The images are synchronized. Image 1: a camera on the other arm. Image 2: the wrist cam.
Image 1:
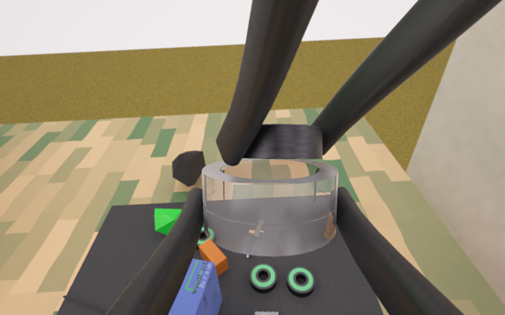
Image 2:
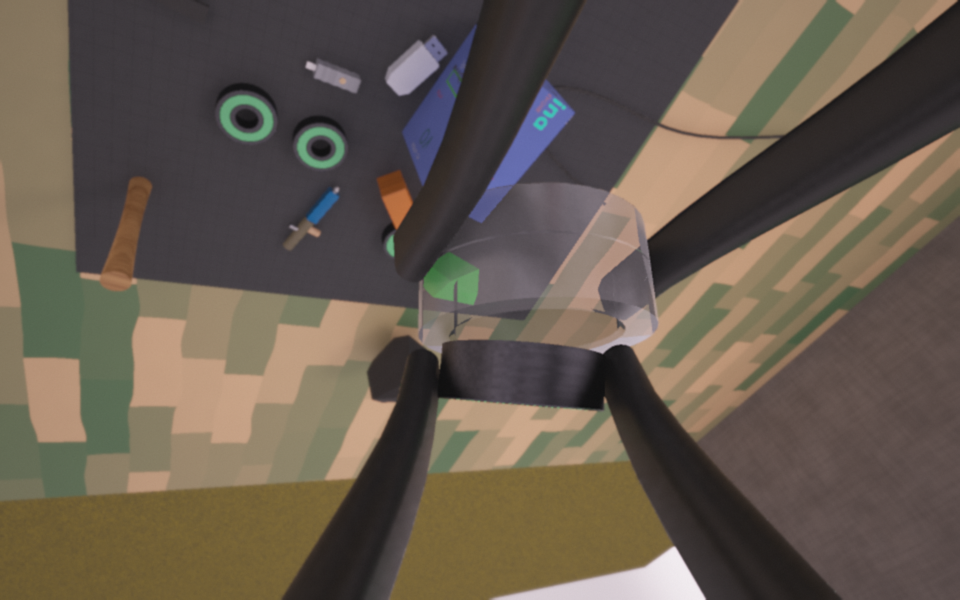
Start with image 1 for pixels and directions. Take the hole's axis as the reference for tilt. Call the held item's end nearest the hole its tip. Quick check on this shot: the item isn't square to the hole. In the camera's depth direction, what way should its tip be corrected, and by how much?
Away from the camera, 10.0°
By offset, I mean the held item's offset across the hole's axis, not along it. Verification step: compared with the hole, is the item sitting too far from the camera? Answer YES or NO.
YES
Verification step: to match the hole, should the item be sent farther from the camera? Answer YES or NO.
NO
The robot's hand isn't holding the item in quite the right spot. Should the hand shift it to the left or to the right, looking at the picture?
It should shift it to the left.
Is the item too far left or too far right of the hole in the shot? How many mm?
Right, 3 mm
